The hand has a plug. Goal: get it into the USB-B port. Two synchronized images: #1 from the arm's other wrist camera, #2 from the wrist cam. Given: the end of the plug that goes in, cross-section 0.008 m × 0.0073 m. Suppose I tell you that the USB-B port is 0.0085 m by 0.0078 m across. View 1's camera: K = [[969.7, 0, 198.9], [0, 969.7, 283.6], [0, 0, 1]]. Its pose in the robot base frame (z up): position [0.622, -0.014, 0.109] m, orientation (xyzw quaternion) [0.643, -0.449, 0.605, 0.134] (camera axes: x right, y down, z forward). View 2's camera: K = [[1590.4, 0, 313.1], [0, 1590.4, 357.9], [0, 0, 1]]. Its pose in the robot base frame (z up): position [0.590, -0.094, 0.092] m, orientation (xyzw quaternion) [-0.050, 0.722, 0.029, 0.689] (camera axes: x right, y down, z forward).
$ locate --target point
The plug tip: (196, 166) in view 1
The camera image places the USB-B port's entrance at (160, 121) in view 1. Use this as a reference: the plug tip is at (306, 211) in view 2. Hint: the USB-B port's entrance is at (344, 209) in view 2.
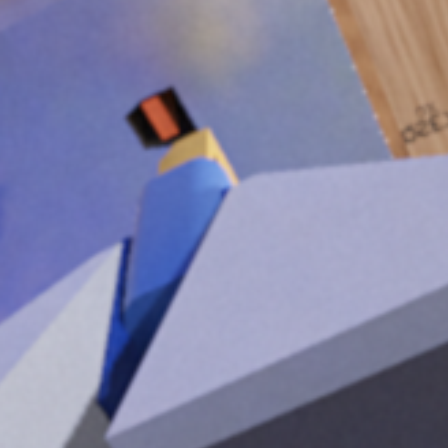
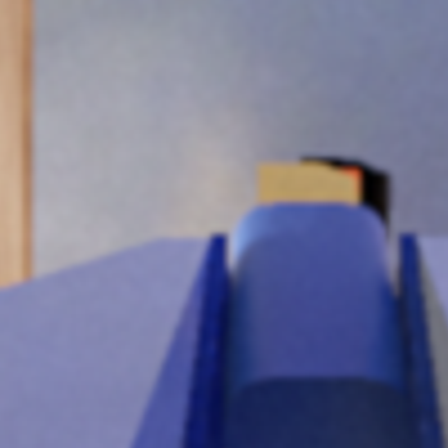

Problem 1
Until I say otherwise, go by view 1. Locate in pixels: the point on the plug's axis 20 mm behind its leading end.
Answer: (194, 241)
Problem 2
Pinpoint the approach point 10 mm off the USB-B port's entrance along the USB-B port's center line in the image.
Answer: (166, 167)
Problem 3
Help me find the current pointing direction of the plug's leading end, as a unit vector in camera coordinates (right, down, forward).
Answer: [0.01, -0.50, 0.87]
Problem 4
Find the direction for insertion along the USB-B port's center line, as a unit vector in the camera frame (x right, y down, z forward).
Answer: [-0.10, -0.69, 0.72]
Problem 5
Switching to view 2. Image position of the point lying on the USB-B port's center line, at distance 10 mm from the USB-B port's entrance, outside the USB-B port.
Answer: (352, 222)
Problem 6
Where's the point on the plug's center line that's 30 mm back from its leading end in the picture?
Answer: (314, 397)
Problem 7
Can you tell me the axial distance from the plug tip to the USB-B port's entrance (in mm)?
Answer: 11.2 mm
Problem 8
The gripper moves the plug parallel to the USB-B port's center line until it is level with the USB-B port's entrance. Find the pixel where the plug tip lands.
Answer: (301, 197)
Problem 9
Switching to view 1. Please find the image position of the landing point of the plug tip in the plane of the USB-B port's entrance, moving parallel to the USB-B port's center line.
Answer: (187, 115)
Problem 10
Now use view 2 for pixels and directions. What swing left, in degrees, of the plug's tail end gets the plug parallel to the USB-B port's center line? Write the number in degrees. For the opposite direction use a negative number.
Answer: -1
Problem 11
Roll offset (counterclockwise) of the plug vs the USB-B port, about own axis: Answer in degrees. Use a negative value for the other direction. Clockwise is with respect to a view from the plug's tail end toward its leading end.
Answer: +2
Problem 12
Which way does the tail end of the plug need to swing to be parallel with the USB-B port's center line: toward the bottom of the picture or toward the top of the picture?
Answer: Up
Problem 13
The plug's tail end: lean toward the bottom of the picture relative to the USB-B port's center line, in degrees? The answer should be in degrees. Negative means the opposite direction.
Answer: +15
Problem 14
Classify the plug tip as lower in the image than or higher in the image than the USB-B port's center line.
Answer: Higher
